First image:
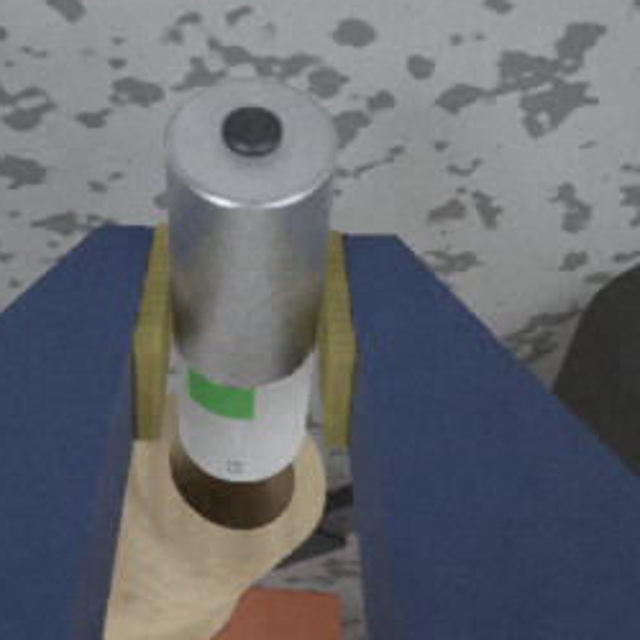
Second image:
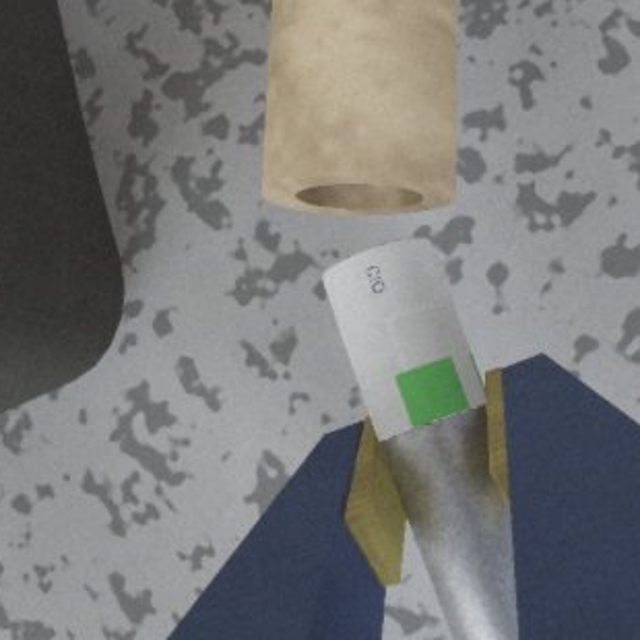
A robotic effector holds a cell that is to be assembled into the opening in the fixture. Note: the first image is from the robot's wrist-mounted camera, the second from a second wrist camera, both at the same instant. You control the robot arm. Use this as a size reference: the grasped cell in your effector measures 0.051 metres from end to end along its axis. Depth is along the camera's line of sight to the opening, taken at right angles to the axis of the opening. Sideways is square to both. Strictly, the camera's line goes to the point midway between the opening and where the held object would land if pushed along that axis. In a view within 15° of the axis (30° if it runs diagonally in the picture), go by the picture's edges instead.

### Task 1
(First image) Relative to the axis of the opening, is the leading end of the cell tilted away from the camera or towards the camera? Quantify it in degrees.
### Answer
12° away

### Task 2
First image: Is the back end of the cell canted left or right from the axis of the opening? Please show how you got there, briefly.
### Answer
Leading end at (241, 427)
50 mm back along its center line: (251, 136)
If it were straight, that would be at (456, 166)
The difference has a component of 171.5 px left
At about 12.07 px/mm, that's 171.5 / 12.07 = 14.2 mm
Its back end leans asin(14.2 / 50) = 16° that way, so its leading end points right
Answer: left
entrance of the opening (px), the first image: (233, 468)
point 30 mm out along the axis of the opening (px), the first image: (339, 348)
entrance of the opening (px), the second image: (359, 197)
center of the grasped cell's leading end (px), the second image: (375, 258)
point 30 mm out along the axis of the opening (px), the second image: (357, 441)
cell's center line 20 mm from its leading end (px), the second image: (430, 410)
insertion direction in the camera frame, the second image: [-0.01, -0.99, 0.16]
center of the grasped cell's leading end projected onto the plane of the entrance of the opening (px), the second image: (376, 199)
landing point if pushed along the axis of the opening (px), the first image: (219, 453)

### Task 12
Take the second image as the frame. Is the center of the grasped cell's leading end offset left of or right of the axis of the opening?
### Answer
right
